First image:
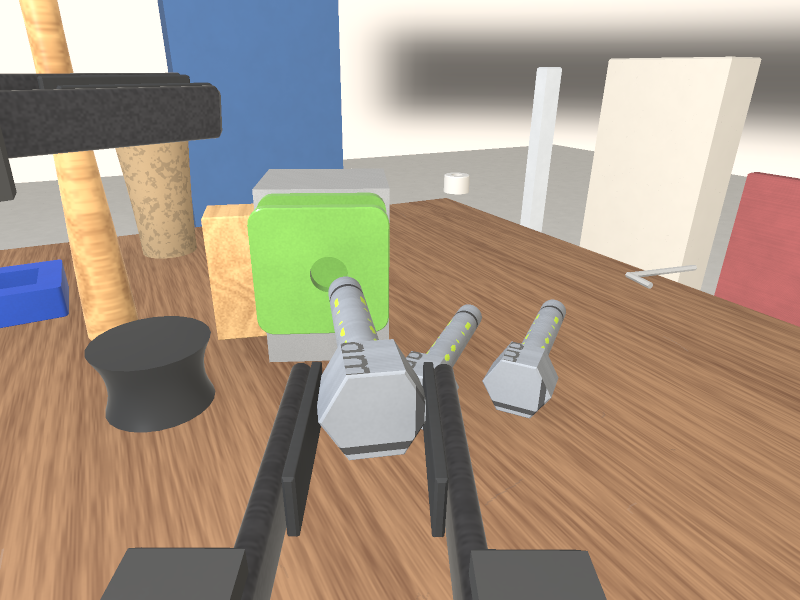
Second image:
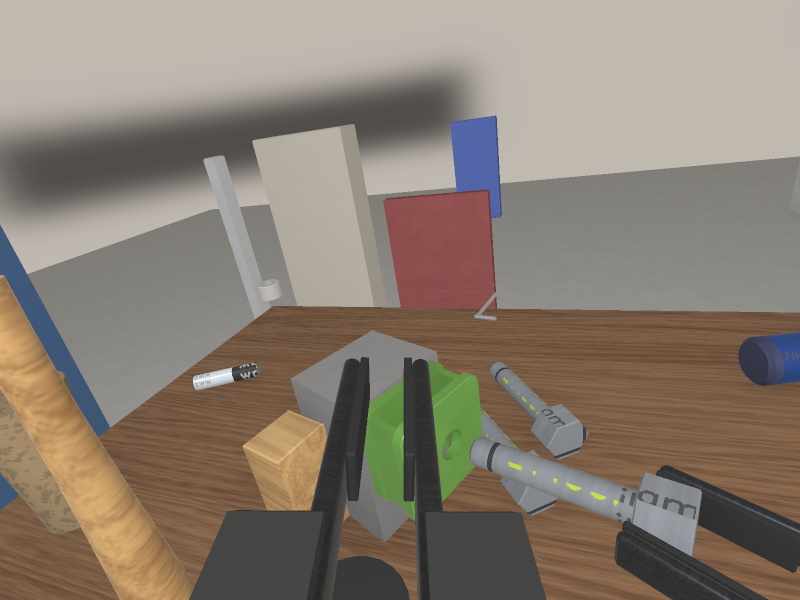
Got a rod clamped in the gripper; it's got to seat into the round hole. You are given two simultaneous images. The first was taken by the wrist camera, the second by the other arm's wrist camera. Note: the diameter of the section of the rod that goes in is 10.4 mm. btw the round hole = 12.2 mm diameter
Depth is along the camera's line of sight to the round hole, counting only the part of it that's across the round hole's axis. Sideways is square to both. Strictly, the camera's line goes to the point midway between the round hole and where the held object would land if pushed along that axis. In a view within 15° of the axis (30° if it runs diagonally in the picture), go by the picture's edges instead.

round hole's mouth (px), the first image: [329, 274]
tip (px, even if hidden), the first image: [344, 291]
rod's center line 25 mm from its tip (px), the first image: [353, 324]
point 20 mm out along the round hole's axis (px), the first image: [326, 299]
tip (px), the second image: [475, 449]
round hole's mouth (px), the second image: [452, 444]
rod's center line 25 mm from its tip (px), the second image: [540, 473]
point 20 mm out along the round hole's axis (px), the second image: [498, 467]
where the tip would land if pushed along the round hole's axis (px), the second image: [461, 443]
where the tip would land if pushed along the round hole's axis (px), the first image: [345, 283]
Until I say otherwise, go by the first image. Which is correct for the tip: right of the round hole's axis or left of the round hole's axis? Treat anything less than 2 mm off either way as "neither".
right
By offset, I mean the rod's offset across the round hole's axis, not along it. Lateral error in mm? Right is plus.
5.3 mm
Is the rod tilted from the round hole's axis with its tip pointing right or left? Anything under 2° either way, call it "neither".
left
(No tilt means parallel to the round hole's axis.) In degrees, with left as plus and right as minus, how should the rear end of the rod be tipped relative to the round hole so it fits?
+6°
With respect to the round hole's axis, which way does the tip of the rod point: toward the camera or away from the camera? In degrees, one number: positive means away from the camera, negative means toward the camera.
+2
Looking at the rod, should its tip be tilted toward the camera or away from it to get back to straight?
toward
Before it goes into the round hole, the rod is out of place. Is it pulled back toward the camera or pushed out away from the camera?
Pushed out
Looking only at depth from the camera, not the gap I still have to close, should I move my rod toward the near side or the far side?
Toward the near side.
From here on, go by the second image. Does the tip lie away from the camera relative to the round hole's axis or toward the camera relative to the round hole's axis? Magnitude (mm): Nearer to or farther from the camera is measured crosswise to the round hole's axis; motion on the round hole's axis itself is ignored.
5.6 mm away
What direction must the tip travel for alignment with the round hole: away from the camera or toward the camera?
toward
